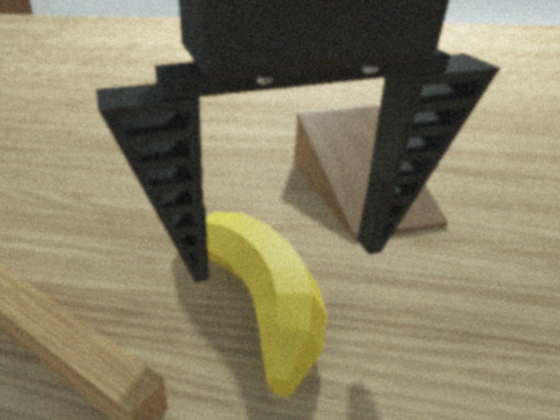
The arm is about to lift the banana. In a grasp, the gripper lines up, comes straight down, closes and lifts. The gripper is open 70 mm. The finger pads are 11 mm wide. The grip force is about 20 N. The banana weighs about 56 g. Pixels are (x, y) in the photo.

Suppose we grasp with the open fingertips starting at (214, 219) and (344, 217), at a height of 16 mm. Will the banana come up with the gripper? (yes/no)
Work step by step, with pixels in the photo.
Way in: a finger hits the banana at (213, 215).
Answer: no
